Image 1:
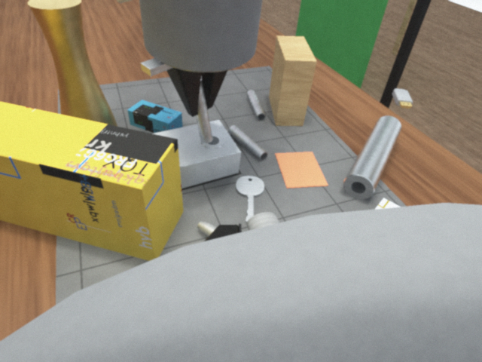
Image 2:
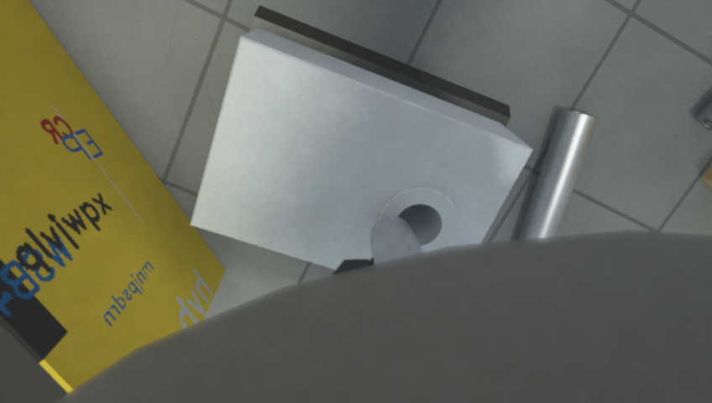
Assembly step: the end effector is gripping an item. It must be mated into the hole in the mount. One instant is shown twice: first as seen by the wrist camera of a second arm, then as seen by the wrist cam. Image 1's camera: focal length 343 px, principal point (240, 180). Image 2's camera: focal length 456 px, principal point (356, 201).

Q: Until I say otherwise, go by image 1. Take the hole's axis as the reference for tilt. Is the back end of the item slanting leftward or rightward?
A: It slants leftward.
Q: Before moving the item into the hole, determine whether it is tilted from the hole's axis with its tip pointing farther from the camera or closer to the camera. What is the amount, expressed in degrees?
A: 10° closer
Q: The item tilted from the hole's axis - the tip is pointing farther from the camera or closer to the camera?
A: closer
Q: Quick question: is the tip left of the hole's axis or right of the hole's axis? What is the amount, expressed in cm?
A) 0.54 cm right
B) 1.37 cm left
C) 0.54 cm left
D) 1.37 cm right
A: C
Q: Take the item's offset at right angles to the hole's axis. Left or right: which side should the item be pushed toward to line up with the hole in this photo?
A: right
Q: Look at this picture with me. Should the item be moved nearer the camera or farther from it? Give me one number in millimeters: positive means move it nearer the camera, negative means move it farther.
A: -6.1 mm
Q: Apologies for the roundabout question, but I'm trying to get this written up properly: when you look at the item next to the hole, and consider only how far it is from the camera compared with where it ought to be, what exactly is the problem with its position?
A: It's too close to the camera
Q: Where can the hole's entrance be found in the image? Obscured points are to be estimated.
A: (212, 140)
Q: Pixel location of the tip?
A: (206, 140)
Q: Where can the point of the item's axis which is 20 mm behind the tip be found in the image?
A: (203, 121)
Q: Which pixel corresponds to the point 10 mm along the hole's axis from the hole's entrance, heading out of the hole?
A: (212, 132)
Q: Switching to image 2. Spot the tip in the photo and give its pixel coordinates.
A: (391, 237)
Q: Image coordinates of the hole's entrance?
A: (418, 225)
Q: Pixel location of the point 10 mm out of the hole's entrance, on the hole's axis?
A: (424, 243)
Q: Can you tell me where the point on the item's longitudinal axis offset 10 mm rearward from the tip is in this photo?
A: (394, 246)
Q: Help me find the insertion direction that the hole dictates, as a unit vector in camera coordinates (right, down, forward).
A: [-0.03, -0.41, 0.91]
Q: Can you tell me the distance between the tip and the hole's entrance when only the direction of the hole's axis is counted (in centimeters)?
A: 0.53
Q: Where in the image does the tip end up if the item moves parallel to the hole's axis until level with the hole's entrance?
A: (389, 227)
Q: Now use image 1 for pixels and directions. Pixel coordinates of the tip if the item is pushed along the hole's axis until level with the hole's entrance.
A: (206, 144)
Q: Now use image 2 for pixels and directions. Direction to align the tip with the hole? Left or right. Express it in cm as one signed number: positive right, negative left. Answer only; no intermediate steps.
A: 0.80
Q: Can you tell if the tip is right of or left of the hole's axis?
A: left
